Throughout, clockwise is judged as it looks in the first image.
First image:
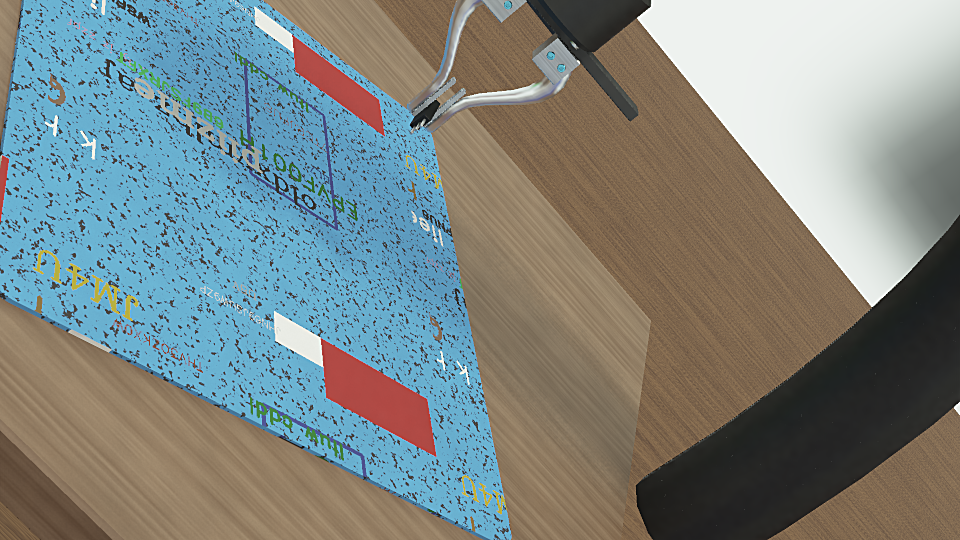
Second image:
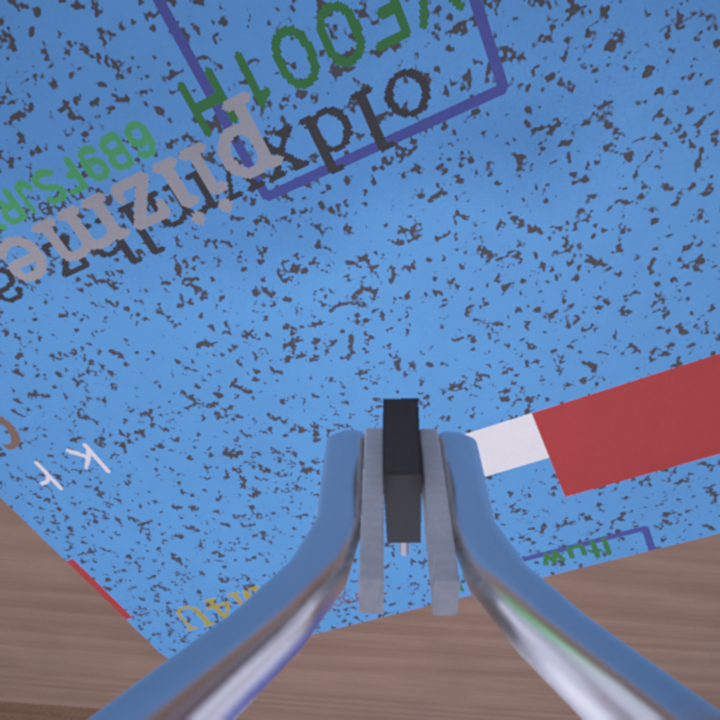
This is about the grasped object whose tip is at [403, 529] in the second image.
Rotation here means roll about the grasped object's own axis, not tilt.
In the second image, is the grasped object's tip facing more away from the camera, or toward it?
away
